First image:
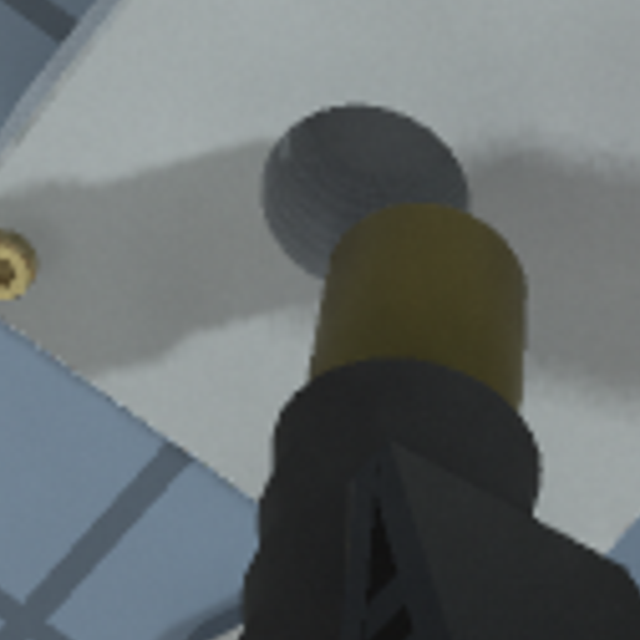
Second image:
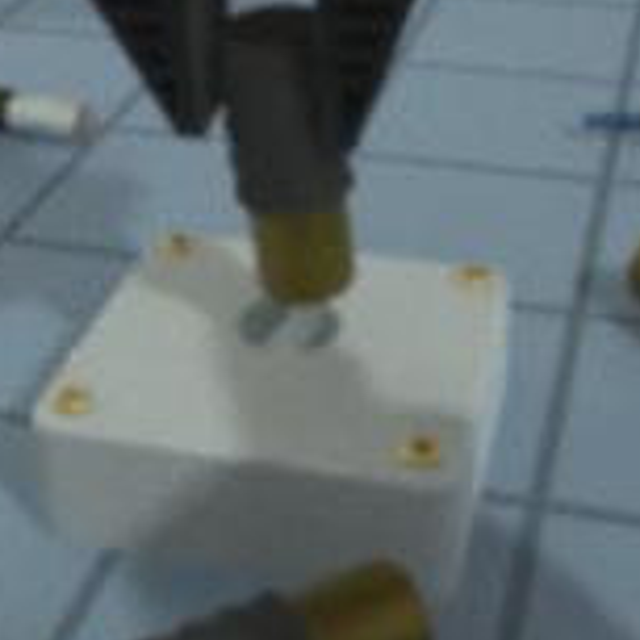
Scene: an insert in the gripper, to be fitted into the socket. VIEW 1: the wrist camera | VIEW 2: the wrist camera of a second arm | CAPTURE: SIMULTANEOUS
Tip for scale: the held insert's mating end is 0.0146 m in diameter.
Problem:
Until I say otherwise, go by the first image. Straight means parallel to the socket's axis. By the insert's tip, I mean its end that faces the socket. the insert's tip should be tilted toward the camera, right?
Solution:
no

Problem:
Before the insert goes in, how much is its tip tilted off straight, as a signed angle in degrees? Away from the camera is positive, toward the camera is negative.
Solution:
-7.4°

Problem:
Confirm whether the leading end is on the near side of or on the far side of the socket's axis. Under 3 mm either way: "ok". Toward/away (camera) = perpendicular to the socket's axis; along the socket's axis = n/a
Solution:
ok
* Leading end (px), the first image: [427, 279]
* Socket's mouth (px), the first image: [364, 200]
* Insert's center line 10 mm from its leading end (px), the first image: [414, 387]
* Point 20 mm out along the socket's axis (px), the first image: [325, 371]
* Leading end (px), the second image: [308, 280]
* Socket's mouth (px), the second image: [288, 323]
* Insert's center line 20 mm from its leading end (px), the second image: [290, 161]
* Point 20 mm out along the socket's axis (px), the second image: [287, 206]
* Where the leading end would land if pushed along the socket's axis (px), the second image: [308, 341]
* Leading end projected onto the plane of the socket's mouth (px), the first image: [440, 195]
